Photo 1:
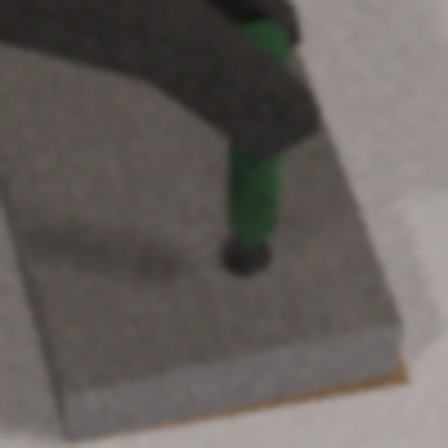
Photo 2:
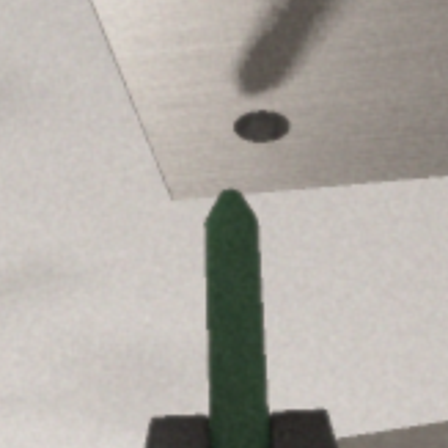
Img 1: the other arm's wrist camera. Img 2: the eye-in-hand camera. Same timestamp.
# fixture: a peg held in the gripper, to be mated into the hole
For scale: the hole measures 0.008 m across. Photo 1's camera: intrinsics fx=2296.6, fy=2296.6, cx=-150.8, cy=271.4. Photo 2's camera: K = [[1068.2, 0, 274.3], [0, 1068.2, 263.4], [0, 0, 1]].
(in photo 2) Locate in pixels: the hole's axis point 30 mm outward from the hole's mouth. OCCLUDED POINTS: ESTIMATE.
[268, 323]

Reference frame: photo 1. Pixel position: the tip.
[251, 237]

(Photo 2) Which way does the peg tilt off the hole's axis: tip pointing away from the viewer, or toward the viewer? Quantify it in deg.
0°

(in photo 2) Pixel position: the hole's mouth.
[261, 127]

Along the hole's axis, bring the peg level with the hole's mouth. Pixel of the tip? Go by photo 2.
[229, 127]

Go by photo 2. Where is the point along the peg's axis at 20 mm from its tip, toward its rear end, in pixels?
[235, 329]

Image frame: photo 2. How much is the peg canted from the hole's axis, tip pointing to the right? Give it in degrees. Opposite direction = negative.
-1

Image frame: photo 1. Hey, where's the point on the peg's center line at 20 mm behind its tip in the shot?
[255, 150]

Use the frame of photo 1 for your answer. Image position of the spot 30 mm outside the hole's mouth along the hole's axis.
[250, 129]

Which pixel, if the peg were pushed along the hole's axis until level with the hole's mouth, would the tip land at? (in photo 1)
[249, 280]

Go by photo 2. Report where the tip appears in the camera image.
[230, 194]

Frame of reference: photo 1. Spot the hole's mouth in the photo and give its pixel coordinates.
[244, 254]
